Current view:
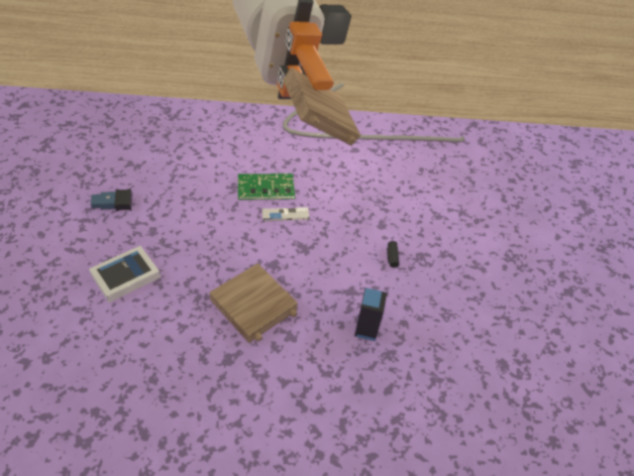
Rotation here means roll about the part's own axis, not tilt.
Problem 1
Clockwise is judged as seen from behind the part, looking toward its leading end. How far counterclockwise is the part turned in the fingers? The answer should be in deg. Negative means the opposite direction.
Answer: 26
